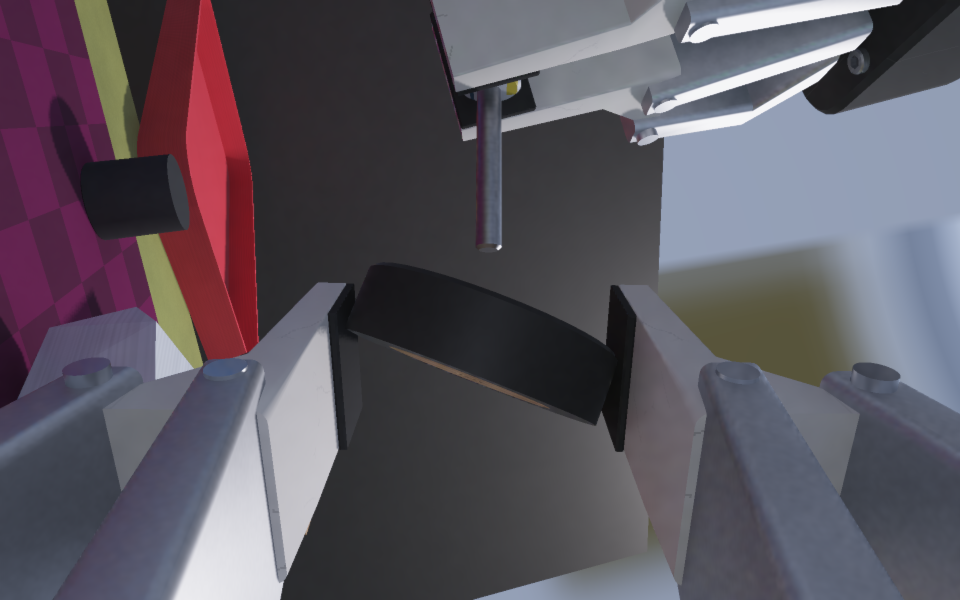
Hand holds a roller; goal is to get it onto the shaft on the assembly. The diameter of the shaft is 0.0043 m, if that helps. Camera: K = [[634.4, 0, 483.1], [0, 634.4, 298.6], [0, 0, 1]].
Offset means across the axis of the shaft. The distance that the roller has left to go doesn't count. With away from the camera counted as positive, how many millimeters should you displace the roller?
-5 mm
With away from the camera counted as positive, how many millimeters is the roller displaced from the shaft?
5 mm
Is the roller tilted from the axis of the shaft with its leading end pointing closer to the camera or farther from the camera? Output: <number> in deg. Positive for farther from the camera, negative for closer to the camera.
-0.6
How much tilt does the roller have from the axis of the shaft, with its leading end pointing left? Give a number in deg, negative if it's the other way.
-20.5
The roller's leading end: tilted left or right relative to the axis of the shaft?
right
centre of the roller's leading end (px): (493, 313)
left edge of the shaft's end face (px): (478, 250)
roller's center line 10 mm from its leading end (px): (472, 369)
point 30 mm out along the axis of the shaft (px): (487, 437)
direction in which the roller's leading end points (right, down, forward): [0.36, -0.92, 0.15]
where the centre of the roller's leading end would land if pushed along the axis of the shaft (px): (493, 257)
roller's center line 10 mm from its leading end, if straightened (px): (493, 373)
